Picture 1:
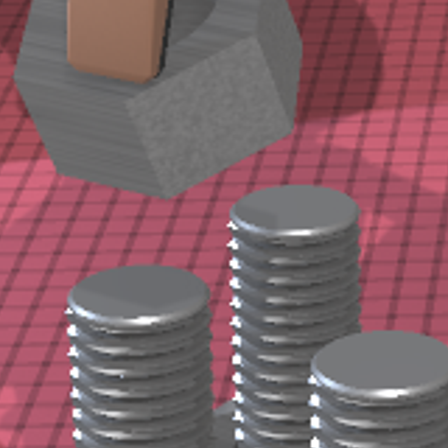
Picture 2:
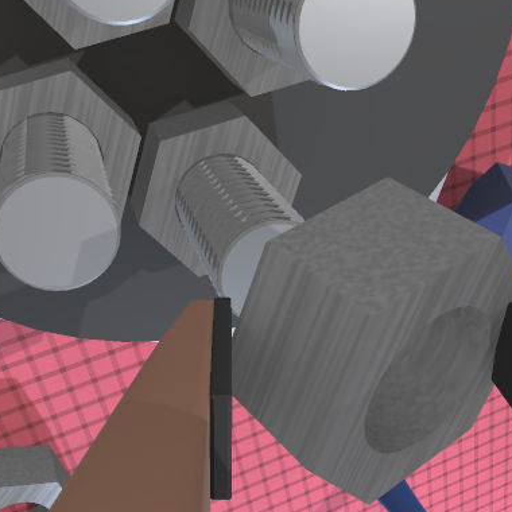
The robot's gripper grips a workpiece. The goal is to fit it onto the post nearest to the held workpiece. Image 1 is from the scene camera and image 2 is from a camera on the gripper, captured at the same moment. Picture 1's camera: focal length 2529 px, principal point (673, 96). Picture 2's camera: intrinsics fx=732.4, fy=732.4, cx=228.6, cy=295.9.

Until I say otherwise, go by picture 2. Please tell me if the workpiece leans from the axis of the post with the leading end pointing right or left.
left
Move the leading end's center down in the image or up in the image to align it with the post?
down
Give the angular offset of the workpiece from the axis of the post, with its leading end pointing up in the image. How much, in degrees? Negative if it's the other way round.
8
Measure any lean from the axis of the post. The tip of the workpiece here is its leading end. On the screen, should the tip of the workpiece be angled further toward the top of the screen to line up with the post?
No
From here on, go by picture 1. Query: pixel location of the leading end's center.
(183, 109)
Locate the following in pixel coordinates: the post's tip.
(138, 291)
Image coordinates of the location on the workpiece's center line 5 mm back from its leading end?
(173, 86)
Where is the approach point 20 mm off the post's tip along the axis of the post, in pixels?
(133, 178)
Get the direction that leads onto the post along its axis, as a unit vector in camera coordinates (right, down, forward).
[-0.03, 0.94, 0.34]
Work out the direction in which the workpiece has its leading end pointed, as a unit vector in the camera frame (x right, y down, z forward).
[0.19, 0.75, 0.63]
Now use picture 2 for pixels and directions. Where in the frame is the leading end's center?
(331, 308)
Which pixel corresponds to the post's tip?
(274, 275)
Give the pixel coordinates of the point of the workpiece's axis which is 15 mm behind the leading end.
(401, 361)
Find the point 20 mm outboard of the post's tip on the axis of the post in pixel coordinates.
(306, 320)
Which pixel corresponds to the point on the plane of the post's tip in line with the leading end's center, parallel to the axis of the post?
(272, 234)
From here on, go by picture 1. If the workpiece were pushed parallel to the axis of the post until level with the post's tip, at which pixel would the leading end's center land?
(189, 295)
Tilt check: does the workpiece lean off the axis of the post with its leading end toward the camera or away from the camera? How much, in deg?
17° away
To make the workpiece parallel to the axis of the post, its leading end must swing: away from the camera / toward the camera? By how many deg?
17° toward
